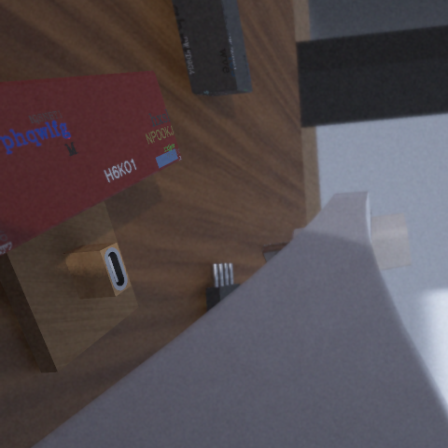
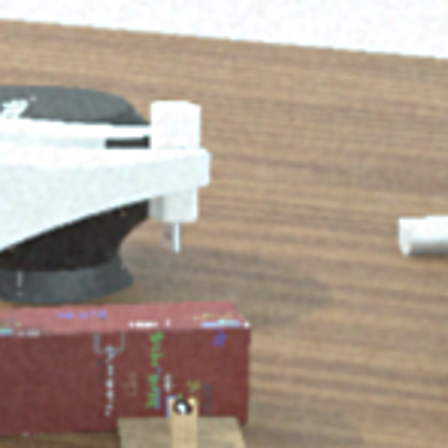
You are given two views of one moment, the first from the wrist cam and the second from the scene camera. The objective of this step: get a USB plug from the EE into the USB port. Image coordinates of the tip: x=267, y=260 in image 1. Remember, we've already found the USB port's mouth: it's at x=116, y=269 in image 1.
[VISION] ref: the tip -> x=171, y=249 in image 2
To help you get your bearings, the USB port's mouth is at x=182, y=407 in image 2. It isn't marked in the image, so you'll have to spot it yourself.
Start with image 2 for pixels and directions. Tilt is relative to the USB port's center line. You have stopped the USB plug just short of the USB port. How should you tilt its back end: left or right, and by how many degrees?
Left, 2°
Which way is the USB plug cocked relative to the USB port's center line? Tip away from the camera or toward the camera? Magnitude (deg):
Toward, 4°
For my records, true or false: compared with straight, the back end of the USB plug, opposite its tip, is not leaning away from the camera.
False
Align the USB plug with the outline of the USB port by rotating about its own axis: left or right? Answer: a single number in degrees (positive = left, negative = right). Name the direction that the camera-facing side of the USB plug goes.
18
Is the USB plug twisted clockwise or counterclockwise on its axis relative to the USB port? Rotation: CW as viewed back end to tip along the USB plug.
Counterclockwise
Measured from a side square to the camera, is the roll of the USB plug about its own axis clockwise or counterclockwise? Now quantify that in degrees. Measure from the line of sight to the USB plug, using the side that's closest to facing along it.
Can't tell exactly from this view: probably between 7° clockwise and 33° counterclockwise. A closer look or another angle would help.
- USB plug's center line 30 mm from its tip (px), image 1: x=396, y=240
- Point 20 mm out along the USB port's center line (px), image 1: x=195, y=263
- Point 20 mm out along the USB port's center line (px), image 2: x=183, y=326
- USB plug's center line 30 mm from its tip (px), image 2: x=176, y=117
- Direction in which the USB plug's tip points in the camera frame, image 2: [-0.06, 0.92, 0.38]
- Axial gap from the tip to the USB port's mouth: 38.6 mm
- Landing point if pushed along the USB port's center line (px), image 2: x=169, y=406
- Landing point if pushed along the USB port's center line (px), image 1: x=107, y=273
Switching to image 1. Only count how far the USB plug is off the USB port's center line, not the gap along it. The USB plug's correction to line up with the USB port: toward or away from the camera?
Away
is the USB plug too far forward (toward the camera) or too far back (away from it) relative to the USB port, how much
too far forward, 3.1 mm
